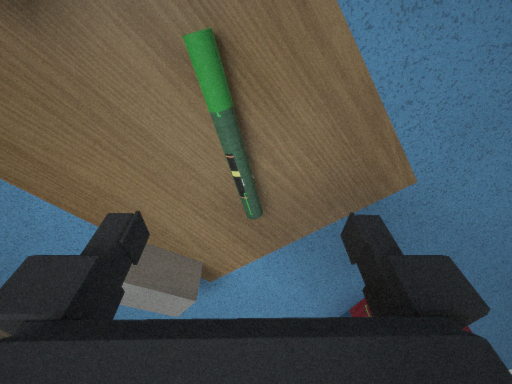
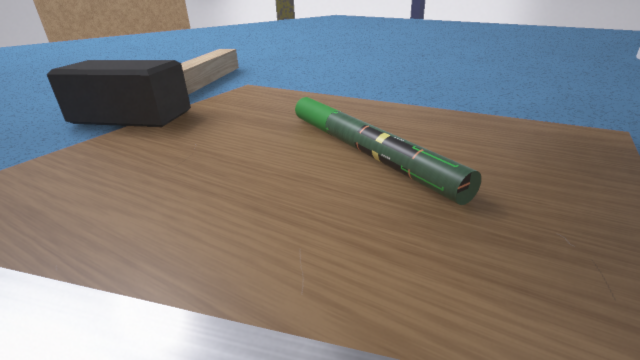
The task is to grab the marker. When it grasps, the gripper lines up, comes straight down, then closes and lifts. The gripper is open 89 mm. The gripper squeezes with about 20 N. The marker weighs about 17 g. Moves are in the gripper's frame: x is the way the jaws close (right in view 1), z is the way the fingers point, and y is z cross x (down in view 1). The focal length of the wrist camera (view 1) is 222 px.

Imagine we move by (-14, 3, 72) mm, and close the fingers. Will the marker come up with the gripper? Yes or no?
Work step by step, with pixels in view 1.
Open fingertips: (163, 146) and (290, 149)
Their height above the table: 13 mm
Way in: clear.
The fingers overlap it by 3 mm from their tips.
They meet a corner or a slope.
That's too steep for friction to hold.
Answer: No

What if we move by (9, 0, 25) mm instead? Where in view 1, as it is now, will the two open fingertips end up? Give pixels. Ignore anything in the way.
(180, 186) and (346, 188)

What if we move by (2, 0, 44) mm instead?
(175, 166) and (324, 169)
